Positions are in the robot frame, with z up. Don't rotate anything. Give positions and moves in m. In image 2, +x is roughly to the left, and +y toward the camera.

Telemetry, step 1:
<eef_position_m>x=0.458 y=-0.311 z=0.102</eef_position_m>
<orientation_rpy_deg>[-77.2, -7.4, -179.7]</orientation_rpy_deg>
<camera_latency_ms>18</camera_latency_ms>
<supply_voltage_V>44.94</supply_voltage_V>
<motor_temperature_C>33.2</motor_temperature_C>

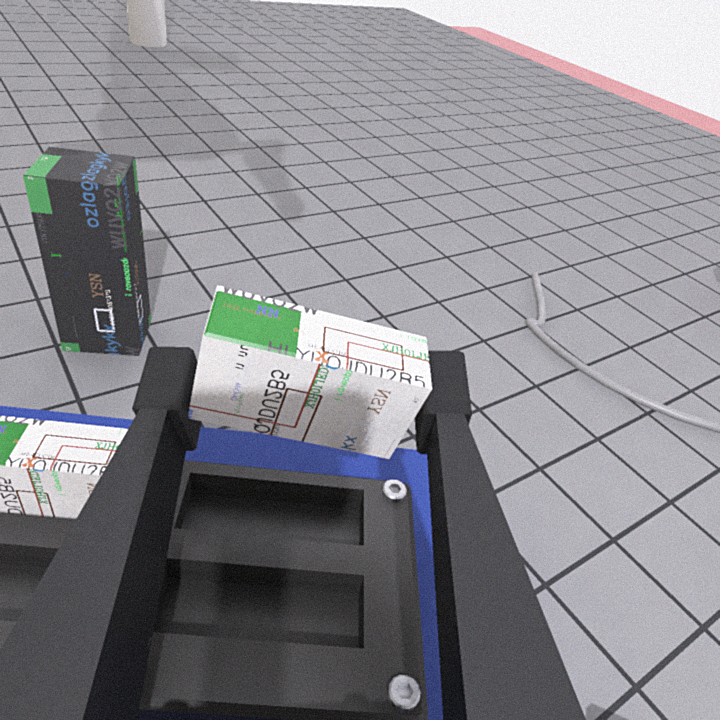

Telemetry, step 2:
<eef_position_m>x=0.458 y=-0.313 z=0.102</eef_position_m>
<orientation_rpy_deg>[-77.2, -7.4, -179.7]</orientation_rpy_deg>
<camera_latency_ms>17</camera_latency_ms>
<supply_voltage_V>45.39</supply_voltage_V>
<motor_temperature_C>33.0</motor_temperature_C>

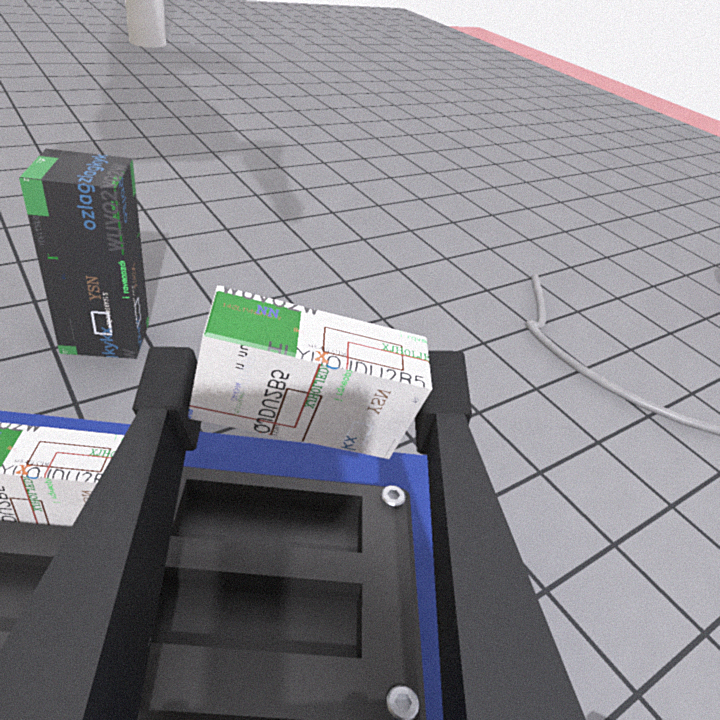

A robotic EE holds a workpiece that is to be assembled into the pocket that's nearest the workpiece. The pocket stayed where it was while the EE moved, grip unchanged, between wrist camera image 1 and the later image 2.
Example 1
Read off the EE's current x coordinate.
0.458 m
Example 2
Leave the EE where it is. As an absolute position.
x=0.458 y=-0.313 z=0.102
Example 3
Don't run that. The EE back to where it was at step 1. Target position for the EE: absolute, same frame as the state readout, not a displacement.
x=0.458 y=-0.311 z=0.102
